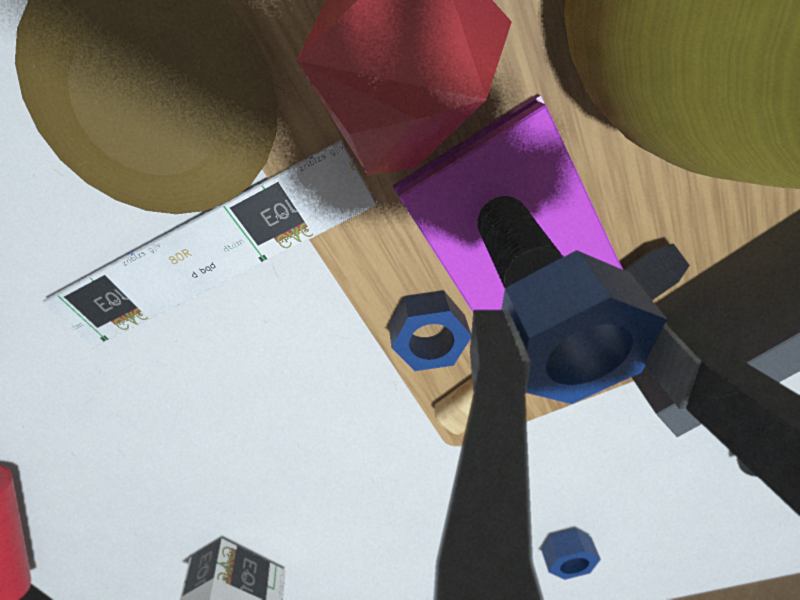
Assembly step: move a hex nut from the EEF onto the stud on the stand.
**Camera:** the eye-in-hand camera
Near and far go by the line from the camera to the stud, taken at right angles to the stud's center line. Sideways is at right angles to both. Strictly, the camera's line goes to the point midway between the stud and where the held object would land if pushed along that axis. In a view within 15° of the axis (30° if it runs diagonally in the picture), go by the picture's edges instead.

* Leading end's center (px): (560, 307)
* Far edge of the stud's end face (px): (551, 301)
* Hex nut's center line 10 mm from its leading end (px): (576, 335)
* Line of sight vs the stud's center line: 29 deg
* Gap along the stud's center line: 22.1 mm
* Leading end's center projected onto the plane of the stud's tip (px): (538, 271)
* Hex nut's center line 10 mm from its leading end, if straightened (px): (572, 327)
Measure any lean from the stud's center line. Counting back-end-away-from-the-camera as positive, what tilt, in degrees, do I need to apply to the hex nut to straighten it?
-17 degrees
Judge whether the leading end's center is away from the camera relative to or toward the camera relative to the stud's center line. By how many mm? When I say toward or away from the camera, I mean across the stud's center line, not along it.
1.9 mm toward
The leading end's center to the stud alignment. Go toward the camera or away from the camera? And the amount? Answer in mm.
1.9 mm away
